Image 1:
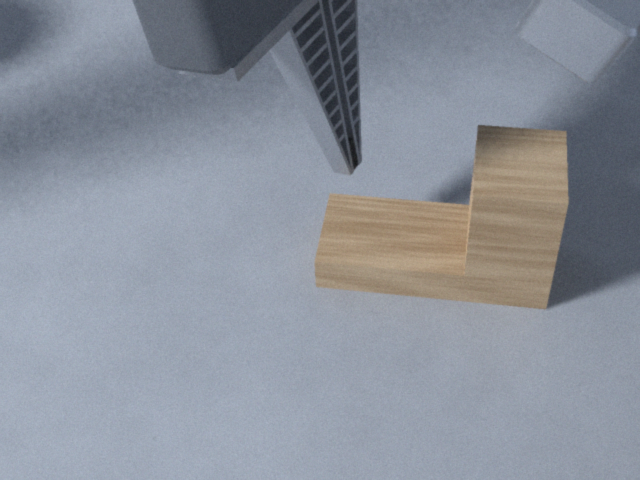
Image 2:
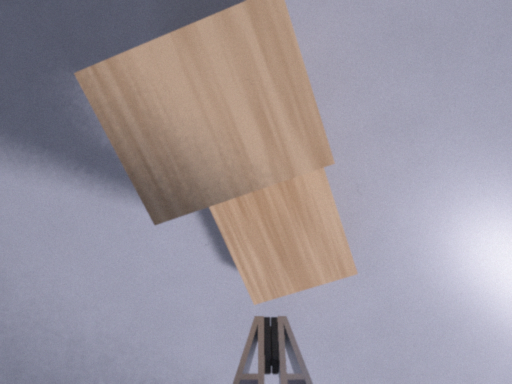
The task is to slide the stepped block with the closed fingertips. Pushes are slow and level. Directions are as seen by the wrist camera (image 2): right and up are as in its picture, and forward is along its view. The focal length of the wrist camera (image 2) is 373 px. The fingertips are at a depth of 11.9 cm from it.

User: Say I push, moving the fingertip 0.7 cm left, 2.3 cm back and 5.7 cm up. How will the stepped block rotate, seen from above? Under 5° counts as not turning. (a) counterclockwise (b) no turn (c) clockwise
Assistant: b

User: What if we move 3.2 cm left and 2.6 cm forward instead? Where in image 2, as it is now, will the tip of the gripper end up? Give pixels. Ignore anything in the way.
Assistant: (184, 300)

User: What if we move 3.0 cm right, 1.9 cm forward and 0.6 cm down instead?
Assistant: (349, 323)
